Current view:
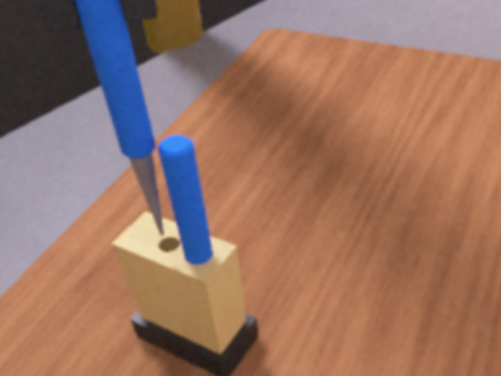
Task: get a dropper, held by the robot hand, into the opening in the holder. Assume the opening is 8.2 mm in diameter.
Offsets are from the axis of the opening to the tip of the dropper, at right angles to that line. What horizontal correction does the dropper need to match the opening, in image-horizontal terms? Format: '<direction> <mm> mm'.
right 1 mm

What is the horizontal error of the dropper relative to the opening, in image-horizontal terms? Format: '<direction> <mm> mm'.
left 1 mm

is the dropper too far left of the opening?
yes

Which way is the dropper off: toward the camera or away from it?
Toward the camera, 5 mm.

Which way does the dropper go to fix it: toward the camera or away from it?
Away from the camera, 5 mm.

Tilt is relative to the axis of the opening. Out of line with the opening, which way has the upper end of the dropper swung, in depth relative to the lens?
Away from the lens

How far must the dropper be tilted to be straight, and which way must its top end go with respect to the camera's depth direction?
2 degrees, top end toward the camera

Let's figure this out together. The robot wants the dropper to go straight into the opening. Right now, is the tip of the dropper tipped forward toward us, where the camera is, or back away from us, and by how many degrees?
Forward toward us, 2 degrees.
